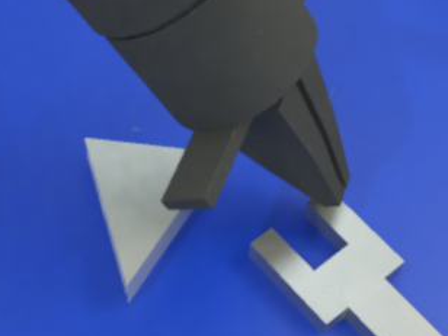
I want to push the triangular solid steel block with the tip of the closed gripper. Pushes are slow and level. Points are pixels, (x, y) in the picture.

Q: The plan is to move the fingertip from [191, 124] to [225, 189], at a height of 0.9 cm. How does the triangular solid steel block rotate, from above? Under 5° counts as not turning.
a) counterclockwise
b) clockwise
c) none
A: b
